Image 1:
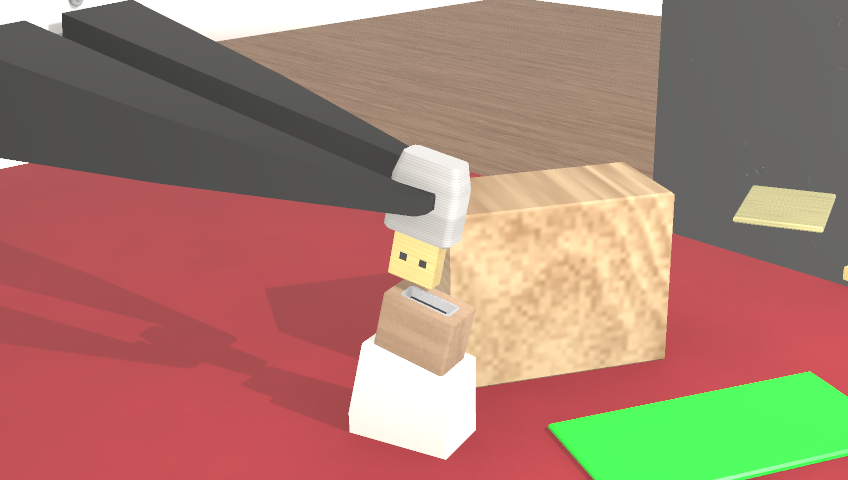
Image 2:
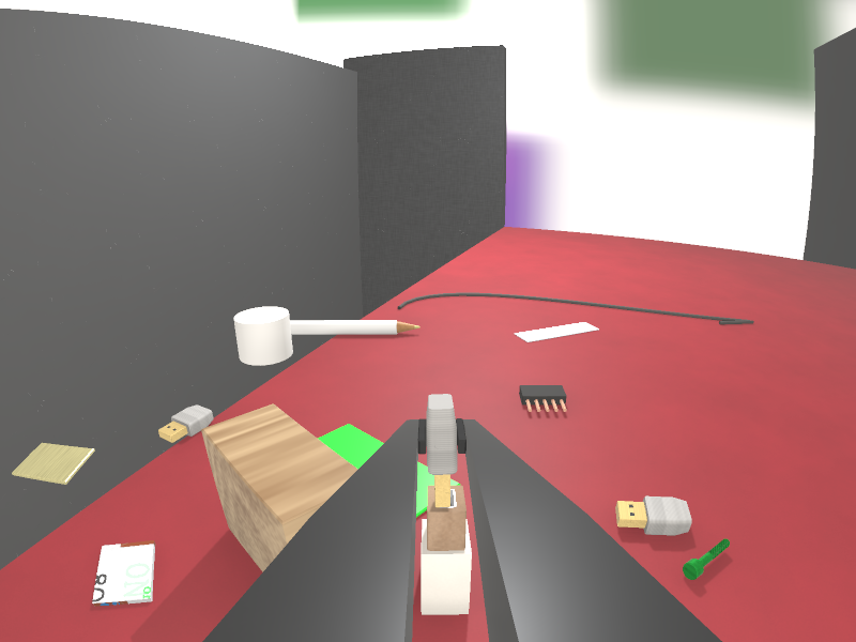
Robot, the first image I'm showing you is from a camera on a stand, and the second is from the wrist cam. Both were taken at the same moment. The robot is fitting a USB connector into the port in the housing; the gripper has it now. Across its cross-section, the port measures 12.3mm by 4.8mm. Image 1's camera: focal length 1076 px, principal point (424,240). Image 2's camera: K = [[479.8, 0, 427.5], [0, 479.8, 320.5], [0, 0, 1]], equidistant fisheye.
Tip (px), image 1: (413,278)
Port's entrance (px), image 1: (430,300)
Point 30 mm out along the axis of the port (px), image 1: (455,186)
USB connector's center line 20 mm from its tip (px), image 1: (427,201)
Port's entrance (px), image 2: (446,497)
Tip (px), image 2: (442,498)
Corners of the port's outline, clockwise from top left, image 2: (438,489), (452,489), (454,506), (438,506)
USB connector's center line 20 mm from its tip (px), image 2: (441,437)
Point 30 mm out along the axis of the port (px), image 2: (447,407)
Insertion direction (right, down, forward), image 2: [0.00, 1.00, 0.09]
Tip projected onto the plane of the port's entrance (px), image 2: (442,506)
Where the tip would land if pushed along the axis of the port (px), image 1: (411,288)

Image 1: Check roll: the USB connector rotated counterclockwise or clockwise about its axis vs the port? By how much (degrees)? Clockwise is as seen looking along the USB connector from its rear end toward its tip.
0.5° counterclockwise

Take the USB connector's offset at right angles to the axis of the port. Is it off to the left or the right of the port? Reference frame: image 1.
left

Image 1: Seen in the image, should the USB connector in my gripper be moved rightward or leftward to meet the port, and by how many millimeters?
Rightward, 5 mm

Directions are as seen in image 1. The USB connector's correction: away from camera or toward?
Toward the camera.

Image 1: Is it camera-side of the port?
No.

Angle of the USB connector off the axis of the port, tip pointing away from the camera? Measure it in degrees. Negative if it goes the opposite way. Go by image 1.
-2.3

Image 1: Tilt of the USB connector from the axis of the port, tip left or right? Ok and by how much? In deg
1.4° right

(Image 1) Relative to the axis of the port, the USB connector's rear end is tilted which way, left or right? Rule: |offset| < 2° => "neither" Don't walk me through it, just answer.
neither

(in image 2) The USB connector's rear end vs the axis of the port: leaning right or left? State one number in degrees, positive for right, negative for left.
-1.4
